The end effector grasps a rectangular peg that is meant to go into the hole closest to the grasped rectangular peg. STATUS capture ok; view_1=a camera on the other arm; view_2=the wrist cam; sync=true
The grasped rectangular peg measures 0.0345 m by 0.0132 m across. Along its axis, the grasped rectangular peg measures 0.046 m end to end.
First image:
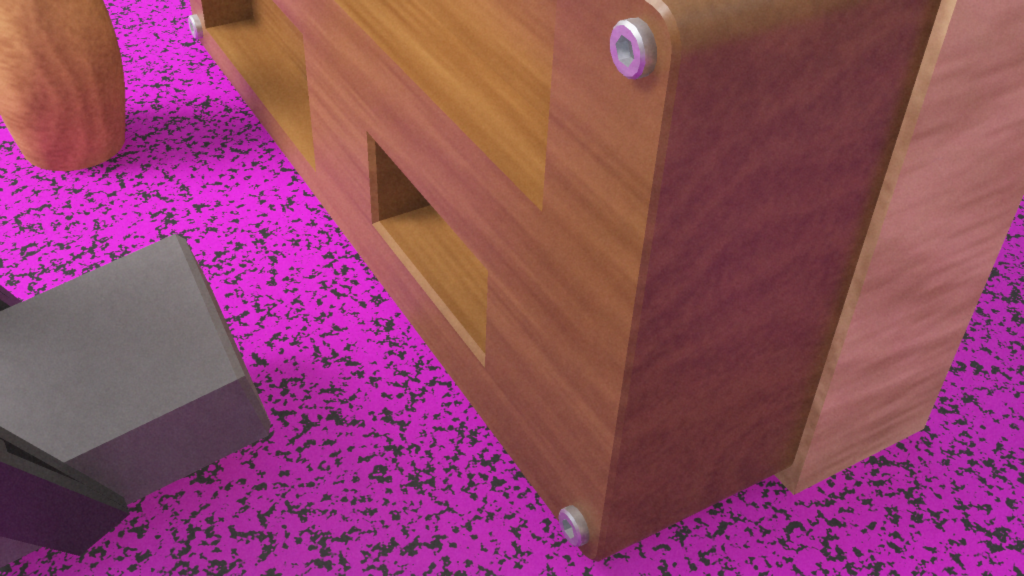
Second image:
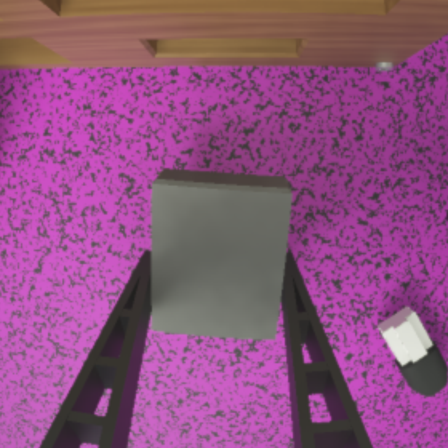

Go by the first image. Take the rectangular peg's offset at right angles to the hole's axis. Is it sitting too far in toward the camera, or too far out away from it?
Too far out away from it

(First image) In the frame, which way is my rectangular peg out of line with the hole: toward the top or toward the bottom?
bottom

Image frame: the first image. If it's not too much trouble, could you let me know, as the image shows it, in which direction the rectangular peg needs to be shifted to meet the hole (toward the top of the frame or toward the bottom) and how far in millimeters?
Toward the top of the frame, 2.6 mm

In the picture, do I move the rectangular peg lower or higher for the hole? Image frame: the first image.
Move it higher in the picture.

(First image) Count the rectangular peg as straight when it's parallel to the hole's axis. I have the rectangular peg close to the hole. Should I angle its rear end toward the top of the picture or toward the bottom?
Top

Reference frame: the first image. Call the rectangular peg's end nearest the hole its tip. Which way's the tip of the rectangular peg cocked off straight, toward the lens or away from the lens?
Toward

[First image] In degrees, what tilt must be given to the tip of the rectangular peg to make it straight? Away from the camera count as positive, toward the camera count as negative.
+12°
